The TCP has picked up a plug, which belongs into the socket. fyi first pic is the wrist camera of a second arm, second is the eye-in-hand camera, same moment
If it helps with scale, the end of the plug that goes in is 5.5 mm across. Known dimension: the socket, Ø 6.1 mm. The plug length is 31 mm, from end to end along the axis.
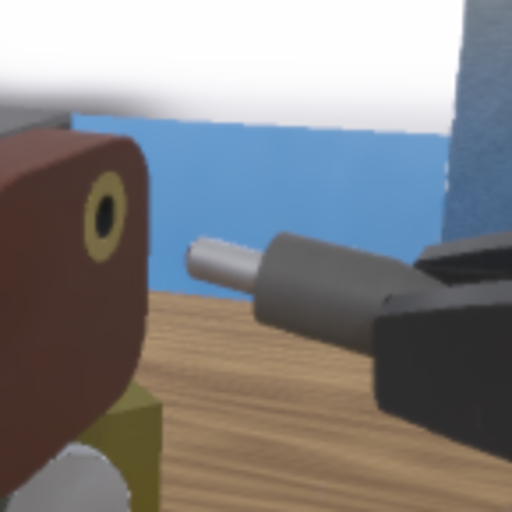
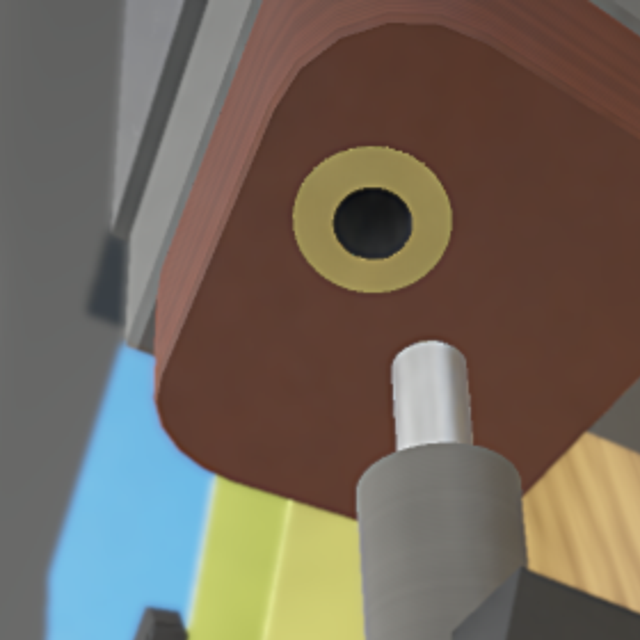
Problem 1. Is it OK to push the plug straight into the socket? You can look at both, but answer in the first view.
Not yet. Tilt the plug's back end 5.5° toward the top of the picture and 5.1° to the far side, pivoting on its tip. Shift the plug 3.4 mm toward the top of the picture and 1.6 mm to the near side. Then guide it straight in.
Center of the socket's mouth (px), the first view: (105, 216)
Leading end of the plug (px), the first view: (192, 256)
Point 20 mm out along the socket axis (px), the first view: (253, 238)
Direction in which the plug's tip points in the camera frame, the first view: [-0.79, -0.20, 0.58]
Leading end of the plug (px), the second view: (428, 358)
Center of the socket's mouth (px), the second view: (372, 224)
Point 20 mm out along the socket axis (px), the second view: (387, 431)
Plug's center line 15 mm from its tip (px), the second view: (442, 543)
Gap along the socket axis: 12.1 mm
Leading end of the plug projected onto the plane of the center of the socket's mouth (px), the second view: (417, 239)
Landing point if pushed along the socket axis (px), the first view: (106, 242)
